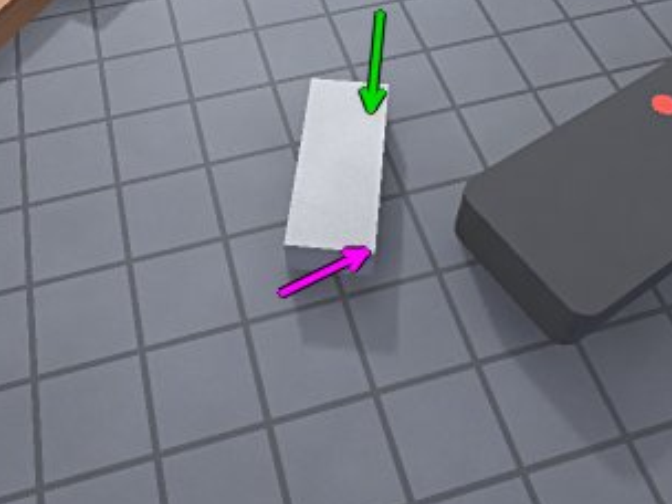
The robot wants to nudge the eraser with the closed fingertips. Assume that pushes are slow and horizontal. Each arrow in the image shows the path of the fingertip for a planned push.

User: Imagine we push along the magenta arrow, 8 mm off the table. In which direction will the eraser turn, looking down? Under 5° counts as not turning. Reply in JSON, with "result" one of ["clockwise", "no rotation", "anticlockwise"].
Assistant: {"result": "anticlockwise"}
